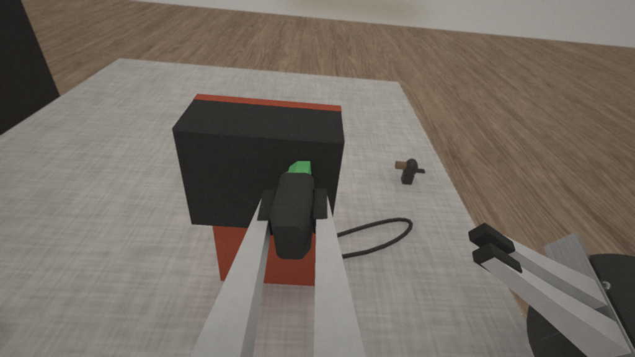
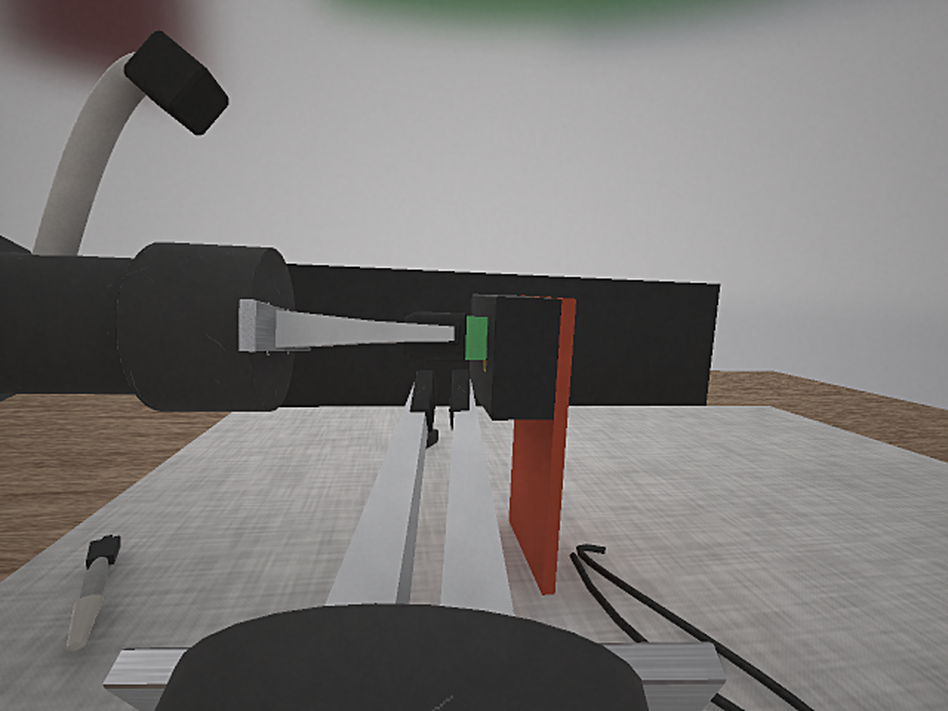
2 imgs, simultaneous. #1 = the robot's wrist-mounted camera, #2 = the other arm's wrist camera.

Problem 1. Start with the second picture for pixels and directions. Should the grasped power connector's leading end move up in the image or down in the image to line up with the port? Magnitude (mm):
5.6 mm down
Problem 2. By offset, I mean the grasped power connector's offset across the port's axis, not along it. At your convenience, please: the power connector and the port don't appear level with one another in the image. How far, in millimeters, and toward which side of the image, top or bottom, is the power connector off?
Toward the top, 5.6 mm
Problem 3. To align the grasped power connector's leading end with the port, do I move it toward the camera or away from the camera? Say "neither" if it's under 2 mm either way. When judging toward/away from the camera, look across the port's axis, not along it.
Away
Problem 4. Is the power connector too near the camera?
Yes
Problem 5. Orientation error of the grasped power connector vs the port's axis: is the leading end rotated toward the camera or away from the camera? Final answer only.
Toward
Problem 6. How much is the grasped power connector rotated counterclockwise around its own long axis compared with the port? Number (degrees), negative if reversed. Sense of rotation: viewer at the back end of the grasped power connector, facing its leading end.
+7
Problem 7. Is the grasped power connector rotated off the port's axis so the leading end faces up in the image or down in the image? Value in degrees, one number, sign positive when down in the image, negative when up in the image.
+1
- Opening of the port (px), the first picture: (291, 187)
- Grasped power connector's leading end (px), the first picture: (301, 179)
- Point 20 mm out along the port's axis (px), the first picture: (288, 215)
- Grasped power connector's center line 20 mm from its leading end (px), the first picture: (296, 206)
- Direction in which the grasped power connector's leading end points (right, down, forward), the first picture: [0.07, -0.59, 0.80]
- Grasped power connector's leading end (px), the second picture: (486, 338)
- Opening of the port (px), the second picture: (485, 349)
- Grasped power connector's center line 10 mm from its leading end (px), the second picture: (466, 338)
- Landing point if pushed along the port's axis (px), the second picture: (487, 338)
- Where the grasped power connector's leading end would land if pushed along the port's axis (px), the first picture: (301, 178)
